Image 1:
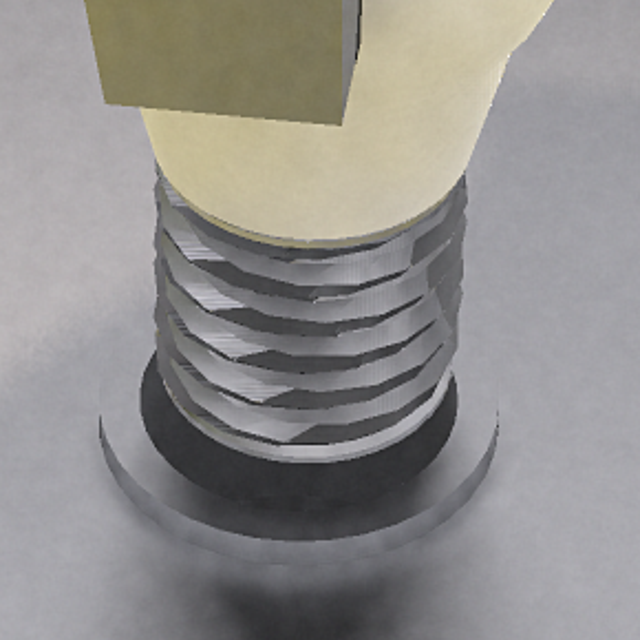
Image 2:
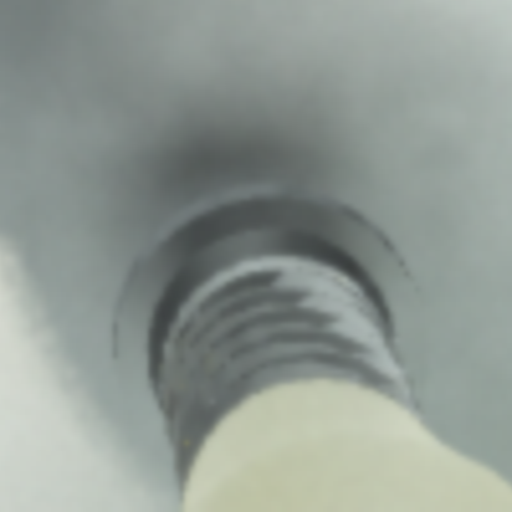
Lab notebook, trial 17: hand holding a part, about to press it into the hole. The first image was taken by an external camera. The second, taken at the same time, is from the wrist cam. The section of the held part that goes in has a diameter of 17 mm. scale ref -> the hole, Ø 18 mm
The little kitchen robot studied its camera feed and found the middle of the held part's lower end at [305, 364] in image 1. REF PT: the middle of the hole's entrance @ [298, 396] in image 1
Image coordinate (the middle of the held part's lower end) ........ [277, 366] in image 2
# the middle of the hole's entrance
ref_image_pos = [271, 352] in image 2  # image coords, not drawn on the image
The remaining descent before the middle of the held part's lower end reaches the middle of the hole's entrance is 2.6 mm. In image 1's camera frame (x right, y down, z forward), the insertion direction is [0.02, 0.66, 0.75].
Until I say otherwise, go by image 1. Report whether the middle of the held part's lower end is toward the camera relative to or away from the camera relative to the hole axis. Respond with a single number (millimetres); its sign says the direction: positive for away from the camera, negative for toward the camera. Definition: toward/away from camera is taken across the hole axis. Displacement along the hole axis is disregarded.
-0.1
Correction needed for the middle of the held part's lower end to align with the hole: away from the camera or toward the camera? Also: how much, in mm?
0.1 mm away
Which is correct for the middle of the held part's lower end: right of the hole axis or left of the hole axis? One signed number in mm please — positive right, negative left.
0.4
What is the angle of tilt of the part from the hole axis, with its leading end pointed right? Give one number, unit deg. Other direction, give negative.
0
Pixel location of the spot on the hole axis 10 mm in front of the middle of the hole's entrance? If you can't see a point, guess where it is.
[300, 263]
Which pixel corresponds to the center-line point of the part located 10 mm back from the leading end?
[309, 230]
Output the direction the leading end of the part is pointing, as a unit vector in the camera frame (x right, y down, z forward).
[0.01, 0.66, 0.75]
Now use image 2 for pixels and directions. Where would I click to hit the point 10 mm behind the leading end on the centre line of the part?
[300, 449]
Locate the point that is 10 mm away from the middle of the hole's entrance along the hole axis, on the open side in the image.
[293, 433]
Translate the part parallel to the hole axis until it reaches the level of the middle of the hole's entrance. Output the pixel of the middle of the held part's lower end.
[272, 347]
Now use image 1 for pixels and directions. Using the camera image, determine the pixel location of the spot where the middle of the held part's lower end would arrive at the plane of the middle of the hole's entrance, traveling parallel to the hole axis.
[305, 397]
